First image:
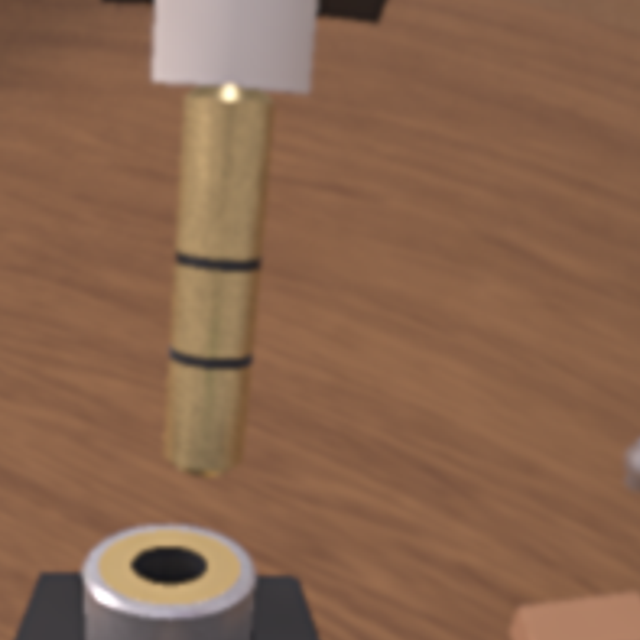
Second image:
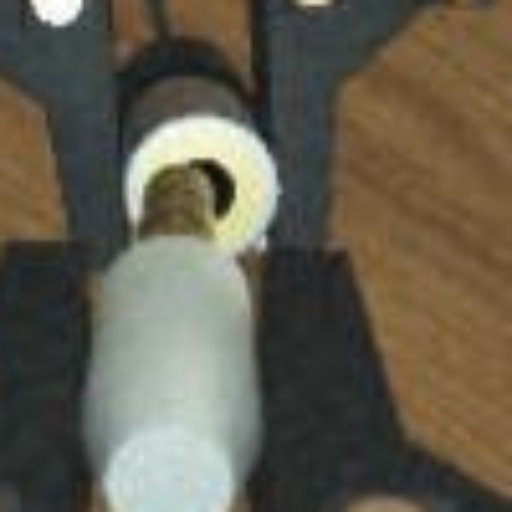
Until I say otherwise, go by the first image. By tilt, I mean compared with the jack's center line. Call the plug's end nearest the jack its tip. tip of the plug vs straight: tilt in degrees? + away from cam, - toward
-4°
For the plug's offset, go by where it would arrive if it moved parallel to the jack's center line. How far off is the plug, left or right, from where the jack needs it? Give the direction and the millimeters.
3 mm right
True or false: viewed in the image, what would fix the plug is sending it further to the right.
False
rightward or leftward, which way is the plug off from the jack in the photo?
rightward
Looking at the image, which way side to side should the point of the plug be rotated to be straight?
Right
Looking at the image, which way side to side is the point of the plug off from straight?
Left
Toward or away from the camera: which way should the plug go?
Away from the camera
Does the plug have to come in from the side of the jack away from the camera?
No
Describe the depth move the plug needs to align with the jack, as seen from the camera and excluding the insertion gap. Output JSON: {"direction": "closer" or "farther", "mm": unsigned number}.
{"direction": "farther", "mm": 2}
